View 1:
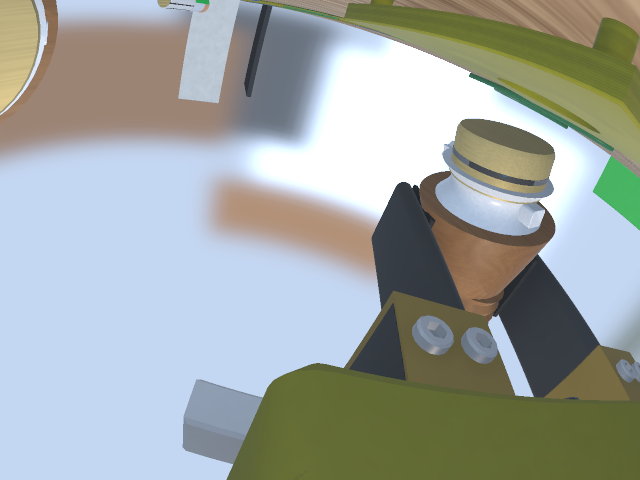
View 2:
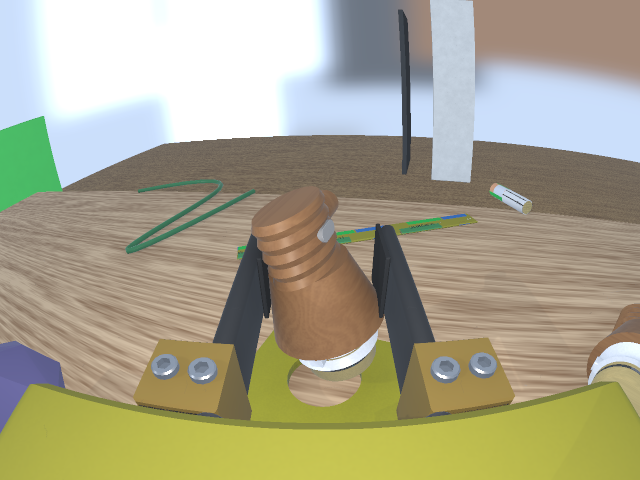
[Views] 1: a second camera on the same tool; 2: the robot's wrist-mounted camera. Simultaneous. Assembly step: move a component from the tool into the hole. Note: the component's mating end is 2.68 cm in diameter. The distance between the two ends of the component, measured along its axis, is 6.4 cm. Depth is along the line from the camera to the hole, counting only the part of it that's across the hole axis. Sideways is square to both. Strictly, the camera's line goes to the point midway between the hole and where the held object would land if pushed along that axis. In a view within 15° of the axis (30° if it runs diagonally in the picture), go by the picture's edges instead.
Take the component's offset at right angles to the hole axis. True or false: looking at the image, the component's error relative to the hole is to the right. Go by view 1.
False
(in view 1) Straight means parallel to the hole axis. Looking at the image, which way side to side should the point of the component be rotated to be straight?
Right
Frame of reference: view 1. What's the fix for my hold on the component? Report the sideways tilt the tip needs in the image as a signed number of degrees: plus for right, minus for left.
9.7°
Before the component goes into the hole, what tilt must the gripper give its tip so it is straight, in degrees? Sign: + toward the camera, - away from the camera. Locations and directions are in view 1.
-9.1°
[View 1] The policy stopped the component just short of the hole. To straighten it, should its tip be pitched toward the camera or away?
Its tip should be pitched away from the camera.
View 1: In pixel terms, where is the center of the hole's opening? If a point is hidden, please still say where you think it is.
(549,104)
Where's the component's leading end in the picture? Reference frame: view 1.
(508,134)
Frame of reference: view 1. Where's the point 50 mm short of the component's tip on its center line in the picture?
(460,283)
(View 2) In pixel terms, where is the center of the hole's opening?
(324,376)
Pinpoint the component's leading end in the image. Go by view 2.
(342,356)
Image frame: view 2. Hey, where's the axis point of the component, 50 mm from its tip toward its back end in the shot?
(301,245)
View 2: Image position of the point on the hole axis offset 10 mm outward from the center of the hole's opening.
(322,361)
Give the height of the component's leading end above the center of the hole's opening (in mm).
12.2 mm
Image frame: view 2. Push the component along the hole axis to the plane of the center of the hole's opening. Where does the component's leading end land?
(343,375)
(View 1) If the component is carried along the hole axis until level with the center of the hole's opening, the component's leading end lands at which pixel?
(526,91)
